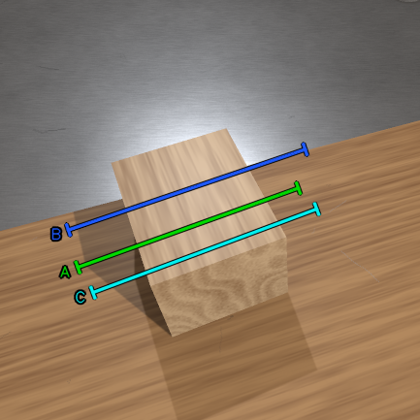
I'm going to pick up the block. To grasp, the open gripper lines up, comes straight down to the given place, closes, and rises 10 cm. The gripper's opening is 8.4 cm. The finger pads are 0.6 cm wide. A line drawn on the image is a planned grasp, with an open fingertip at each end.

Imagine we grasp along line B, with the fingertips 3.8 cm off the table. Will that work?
No.
